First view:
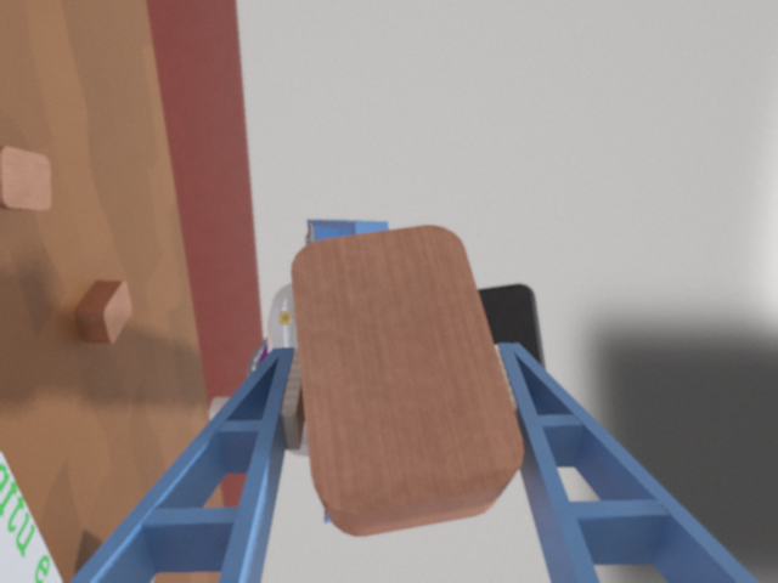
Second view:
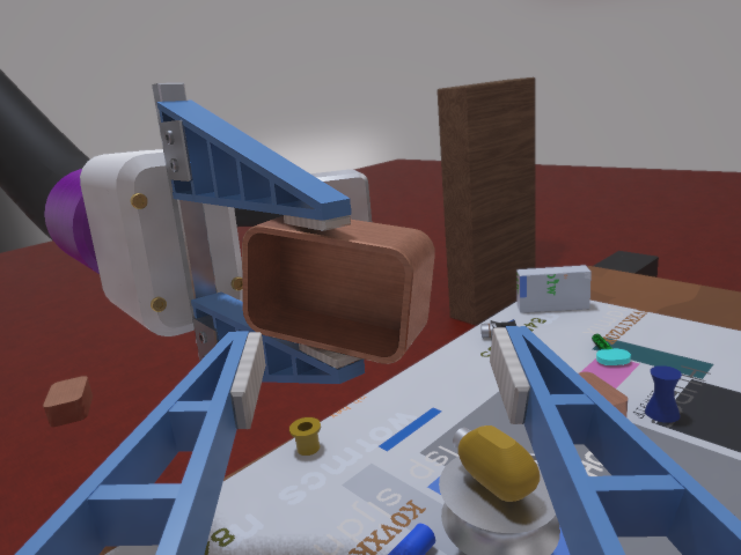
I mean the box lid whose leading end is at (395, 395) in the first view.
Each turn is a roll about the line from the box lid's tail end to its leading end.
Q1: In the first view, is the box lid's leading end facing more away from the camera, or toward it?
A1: away
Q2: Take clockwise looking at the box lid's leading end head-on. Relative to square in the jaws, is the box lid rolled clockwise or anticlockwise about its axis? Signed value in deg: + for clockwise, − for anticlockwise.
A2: 9
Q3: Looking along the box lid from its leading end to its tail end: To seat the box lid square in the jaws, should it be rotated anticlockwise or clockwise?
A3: anticlockwise
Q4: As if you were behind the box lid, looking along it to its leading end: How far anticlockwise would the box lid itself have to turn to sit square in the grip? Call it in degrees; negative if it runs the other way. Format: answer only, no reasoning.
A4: -9
